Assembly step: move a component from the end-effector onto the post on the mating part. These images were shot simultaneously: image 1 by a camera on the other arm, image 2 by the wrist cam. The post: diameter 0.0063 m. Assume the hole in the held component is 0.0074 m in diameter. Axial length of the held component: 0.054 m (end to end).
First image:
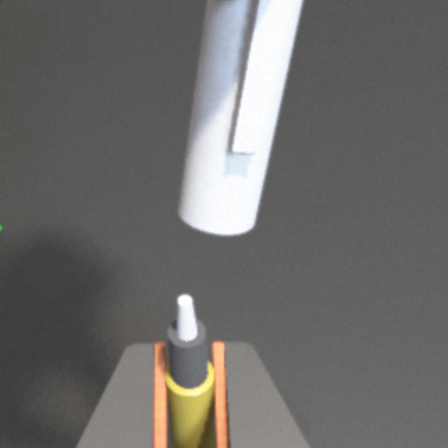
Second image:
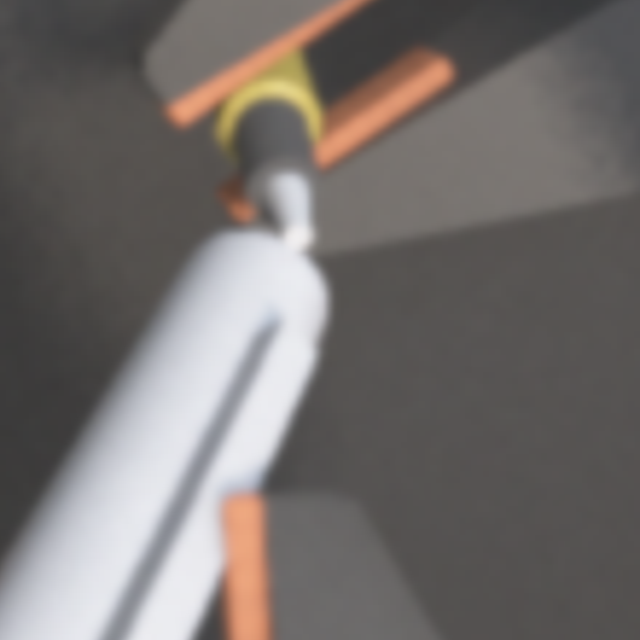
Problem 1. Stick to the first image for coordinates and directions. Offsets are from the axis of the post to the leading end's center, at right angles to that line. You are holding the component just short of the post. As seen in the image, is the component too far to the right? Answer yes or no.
Yes

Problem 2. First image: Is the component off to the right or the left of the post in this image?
The right

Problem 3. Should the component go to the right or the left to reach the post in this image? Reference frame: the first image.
The left

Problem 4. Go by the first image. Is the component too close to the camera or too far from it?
Too far

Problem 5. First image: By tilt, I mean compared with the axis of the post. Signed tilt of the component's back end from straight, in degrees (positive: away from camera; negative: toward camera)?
+17°

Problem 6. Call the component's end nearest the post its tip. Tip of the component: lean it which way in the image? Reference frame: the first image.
Right

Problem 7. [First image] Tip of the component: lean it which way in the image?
Right
